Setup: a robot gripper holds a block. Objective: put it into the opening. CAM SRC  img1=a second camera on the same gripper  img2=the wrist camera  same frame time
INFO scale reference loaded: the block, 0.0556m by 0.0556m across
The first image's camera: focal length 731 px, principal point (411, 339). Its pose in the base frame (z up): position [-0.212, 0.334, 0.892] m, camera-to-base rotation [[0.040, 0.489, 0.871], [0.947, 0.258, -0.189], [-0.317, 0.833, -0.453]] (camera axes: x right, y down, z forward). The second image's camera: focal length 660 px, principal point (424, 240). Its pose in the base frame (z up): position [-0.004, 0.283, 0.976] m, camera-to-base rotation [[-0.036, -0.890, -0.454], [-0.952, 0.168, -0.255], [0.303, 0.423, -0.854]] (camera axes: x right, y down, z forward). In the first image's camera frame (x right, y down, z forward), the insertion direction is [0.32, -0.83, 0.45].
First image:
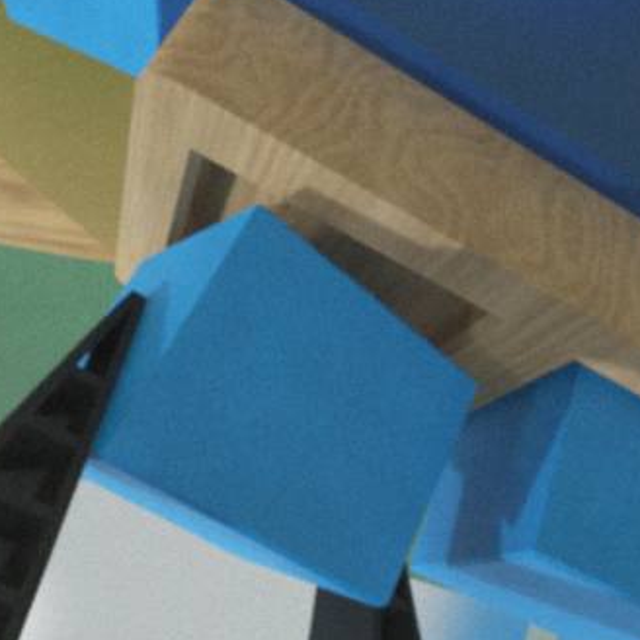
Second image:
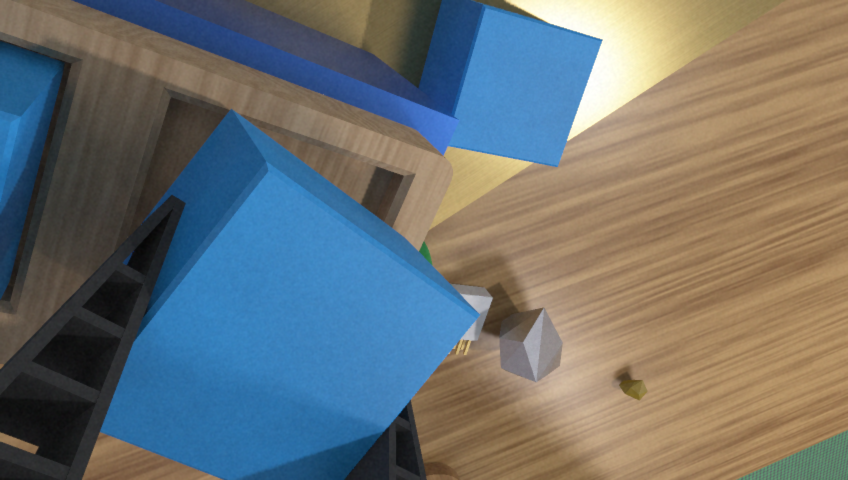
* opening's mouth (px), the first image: (307, 303)
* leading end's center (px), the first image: (303, 315)
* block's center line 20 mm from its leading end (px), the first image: (257, 398)
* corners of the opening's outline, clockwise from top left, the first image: (199, 160), (489, 319), (378, 397), (163, 291)
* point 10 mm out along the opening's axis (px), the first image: (289, 342)
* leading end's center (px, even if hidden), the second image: (255, 265)
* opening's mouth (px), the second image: (257, 248)
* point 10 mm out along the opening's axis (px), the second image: (261, 267)
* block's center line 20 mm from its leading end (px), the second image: (269, 301)
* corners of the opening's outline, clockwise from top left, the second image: (170, 99), (406, 178), (324, 364), (101, 323)
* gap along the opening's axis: 4.3 mm
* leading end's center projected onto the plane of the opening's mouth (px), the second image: (253, 257)
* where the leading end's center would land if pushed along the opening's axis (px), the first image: (311, 299)

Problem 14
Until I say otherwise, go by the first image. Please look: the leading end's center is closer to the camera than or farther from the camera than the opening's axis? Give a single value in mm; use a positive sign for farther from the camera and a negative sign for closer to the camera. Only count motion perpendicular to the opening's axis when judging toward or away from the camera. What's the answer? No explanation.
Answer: -2.6

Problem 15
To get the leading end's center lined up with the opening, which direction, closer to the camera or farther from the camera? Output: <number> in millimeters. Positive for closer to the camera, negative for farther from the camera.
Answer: -2.6

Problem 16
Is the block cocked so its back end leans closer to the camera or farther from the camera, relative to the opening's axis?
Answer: farther

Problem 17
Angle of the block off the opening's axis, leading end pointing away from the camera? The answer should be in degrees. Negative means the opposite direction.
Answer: -4

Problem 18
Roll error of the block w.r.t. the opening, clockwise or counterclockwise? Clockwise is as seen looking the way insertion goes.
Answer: clockwise

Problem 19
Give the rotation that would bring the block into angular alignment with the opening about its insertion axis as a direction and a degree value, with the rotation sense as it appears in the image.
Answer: anticlockwise 19 deg

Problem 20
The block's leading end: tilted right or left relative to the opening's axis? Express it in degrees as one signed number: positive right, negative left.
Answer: 3
